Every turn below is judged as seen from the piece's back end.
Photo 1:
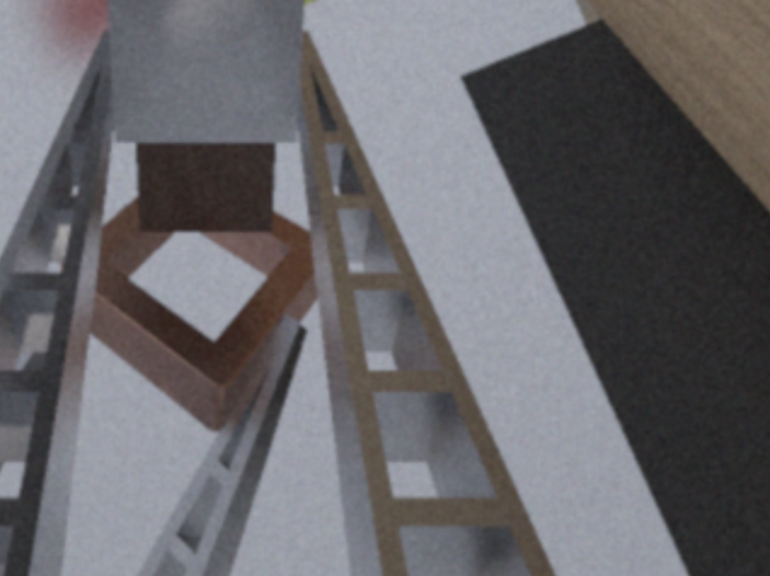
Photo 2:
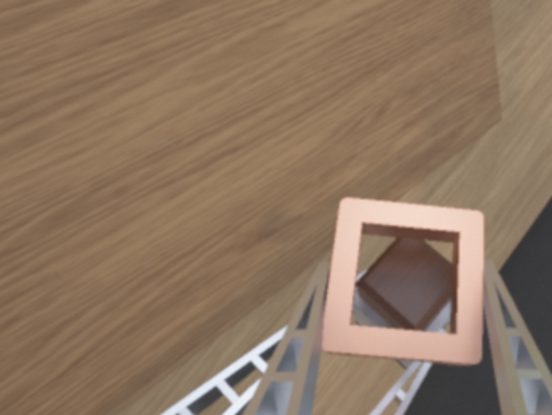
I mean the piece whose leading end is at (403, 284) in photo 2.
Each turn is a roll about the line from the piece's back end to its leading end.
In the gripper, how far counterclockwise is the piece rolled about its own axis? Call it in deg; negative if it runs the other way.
-5
